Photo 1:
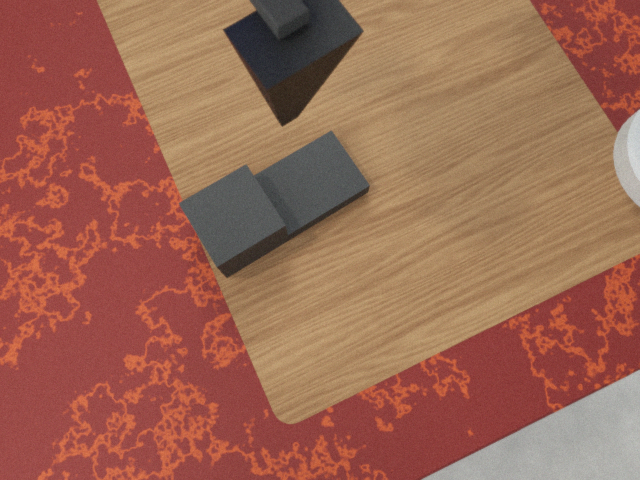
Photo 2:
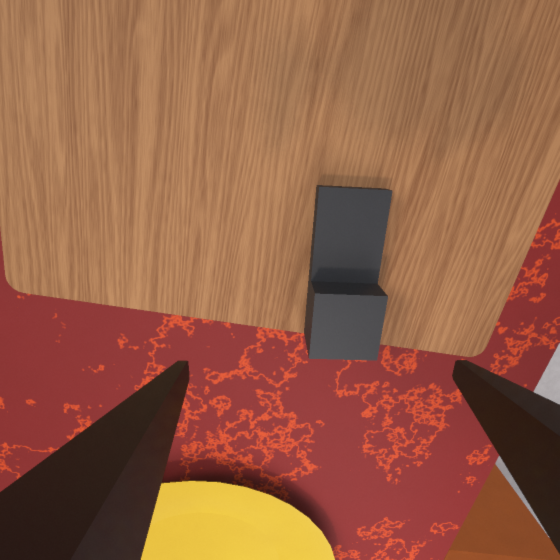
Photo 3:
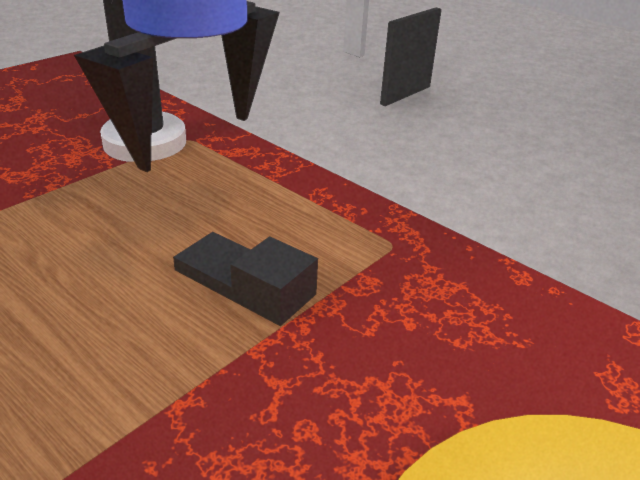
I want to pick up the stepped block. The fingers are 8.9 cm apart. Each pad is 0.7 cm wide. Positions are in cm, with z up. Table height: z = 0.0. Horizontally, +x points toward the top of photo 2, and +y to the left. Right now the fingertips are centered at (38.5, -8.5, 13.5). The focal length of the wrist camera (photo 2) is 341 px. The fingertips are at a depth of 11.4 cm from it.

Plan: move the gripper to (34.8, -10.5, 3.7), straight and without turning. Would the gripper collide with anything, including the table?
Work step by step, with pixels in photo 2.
Path of the gripper's tip: (322, 368) to (329, 326)
Height above the table: 13.5 cm to 3.7 cm
Nothing is in the way.
Answer: No.

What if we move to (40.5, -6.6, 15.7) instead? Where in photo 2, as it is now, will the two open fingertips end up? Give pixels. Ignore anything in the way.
(86, 351) and (438, 351)

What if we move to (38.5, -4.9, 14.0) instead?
(70, 380) and (351, 378)

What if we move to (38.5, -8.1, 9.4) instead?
(200, 314) and (399, 315)

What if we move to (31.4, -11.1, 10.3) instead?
(269, 451) and (447, 449)

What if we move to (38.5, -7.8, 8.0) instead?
(199, 302) and (382, 302)

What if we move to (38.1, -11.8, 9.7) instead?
(284, 325) and (481, 325)
